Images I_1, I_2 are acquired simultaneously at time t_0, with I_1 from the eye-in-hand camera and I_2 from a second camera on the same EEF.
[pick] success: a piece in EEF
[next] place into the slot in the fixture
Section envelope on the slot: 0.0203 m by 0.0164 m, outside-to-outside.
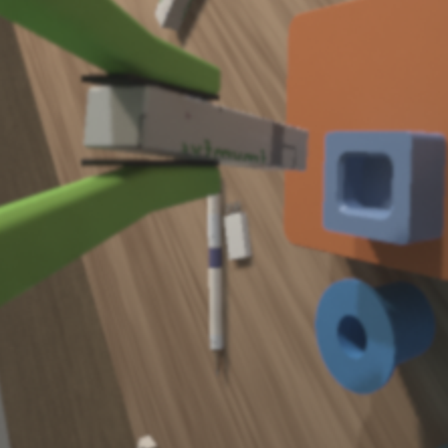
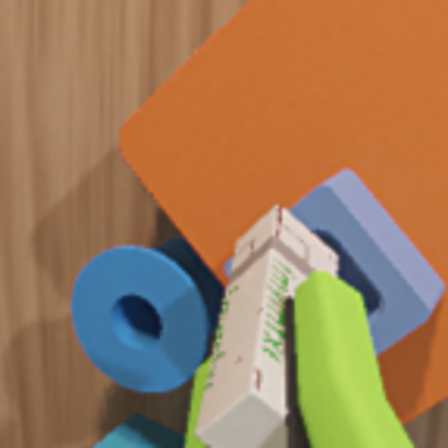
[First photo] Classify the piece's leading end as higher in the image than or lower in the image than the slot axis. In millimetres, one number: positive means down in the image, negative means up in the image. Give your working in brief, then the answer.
Tip at [284, 150], slot at [363, 184]
Gap along the axis ≈ 20.7 mm
Pushed straight in, it lands at [338, 151]
Its miss has a component of 32.6 px up in the image
Scale that way ≈ 3.28 px/mm
Offset = 32.6 / 3.28 = 9.9 mm
Answer: -9.9
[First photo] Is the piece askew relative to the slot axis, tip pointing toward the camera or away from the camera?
away
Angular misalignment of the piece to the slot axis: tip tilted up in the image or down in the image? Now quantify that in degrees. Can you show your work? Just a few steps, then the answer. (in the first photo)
Tip at [284, 150]
50 mm back along its center line: [145, 123]
If it were straight, that would be at [96, 146]
The difference has a component of 20.1 px up in the image
At about 4.89 px/mm, that's 20.1 / 4.89 = 4.1 mm
Its back end leans asin(4.1 / 50) = 5° that way, so its tip points down in the image
Answer: down, 5 degrees
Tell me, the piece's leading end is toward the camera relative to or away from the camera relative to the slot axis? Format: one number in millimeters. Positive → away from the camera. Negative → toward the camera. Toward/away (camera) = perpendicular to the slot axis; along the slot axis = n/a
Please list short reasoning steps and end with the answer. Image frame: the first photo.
The first photo: tip at [284, 150], slot at [363, 184]
The second photo: tip at [287, 249], slot at [323, 290]
Let g be the gap along the axis, d the offset away from the first photo's camera, and s the offset downward in the first photo
s ≈ -9.9 mm
In the first photo it looks 21.8 mm out along the axis: 0.69 g + 0.72 d + 0.03 s = 21.8
In the second photo it looks -10.2 mm across the axis (right is positive): -1.0 d - 0.07 s = -10.2
Solving: g = 20.7 mm, d = 10.9 mm
Answer: 10.9
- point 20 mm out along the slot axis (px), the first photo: [312, 186]
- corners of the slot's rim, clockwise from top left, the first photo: [340, 155], [390, 157], [388, 215], [339, 208]
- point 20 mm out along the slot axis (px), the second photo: [291, 322]
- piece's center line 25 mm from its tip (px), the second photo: [279, 319]
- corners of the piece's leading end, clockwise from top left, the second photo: [238, 242], [278, 205], [335, 256], [295, 291]
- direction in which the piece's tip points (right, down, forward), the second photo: [0.06, -0.36, 0.93]
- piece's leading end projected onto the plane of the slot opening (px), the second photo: [322, 222]
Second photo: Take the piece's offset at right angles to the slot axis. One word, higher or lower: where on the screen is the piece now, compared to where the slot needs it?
higher
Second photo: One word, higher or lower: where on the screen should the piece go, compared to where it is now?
lower
